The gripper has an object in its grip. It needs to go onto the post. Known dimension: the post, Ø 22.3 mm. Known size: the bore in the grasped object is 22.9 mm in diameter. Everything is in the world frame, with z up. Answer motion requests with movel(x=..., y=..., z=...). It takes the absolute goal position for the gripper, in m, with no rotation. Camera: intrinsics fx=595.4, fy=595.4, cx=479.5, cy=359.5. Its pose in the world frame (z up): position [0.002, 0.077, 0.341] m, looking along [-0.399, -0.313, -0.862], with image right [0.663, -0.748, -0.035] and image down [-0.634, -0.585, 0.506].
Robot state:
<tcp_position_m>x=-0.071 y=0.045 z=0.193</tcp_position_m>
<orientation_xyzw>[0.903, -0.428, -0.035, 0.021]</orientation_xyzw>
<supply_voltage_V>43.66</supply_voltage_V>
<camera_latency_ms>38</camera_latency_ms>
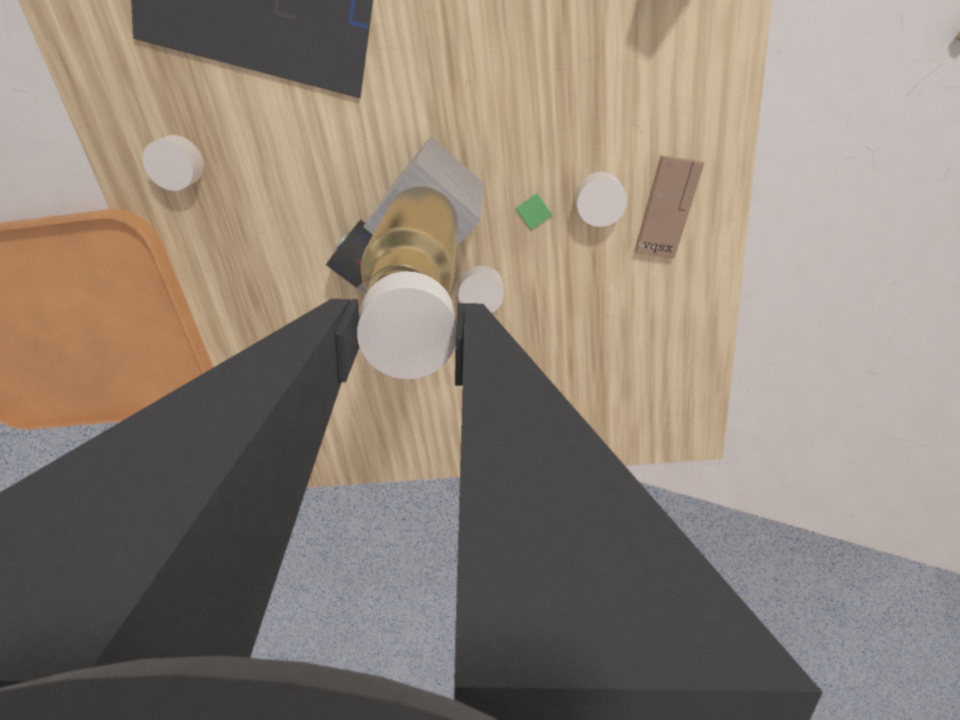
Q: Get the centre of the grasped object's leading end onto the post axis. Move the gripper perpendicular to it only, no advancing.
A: movel(x=-0.077, y=0.046, z=0.193)
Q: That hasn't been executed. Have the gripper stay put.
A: movel(x=-0.071, y=0.045, z=0.193)
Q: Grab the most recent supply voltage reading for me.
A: 43.66 V
